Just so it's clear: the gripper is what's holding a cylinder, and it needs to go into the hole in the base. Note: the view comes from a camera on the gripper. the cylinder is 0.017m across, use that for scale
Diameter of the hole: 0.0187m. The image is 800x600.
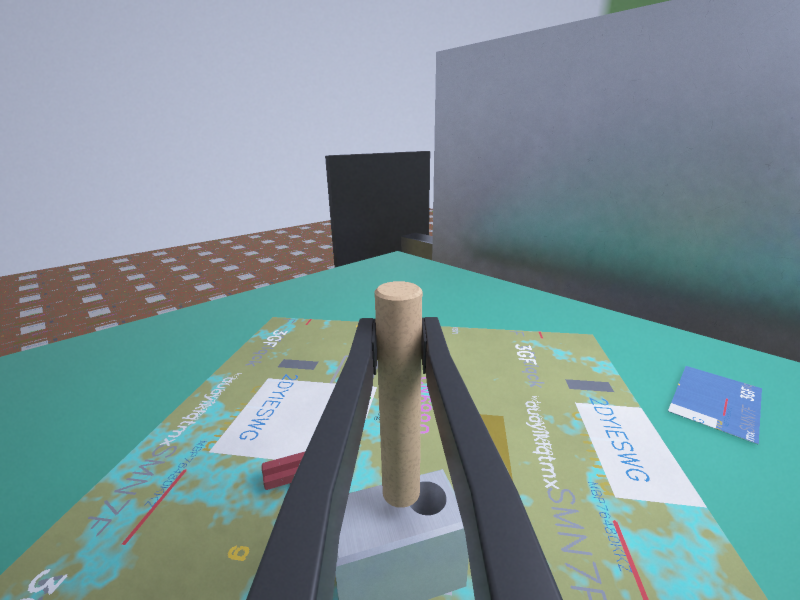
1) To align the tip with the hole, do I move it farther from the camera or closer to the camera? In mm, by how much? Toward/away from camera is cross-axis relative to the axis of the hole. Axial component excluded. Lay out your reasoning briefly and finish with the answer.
Tip at (401, 492), hole at (426, 497)
Gap along the axis ≈ 8.6 mm
Pushed straight in, it lands at (401, 506)
Its miss has a component of 9.2 px closer to the camera
Scale that way ≈ 1.87 px/mm
Offset = 9.2 / 1.87 = 4.9 mm
So: Farther, 4.9 mm
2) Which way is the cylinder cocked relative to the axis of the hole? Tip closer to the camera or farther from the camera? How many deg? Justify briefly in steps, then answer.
Tip at (401, 492)
50 mm back along its center line: (399, 402)
If it were straight, that would be at (399, 403)
The difference has a component of 0.4 px farther from the camera
At about 1.58 px/mm, that's 0.4 / 1.58 = 0.3 mm
Its back end leans asin(0.3 / 50) = 0° that way
So: 0°
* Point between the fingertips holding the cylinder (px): (398, 333)
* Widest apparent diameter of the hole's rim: 39 px
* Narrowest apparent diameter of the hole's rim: 34 px
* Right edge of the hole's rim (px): (446, 497)
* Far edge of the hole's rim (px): (426, 481)
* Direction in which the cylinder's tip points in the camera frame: [0.01, 0.92, 0.39]
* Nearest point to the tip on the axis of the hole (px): (427, 484)
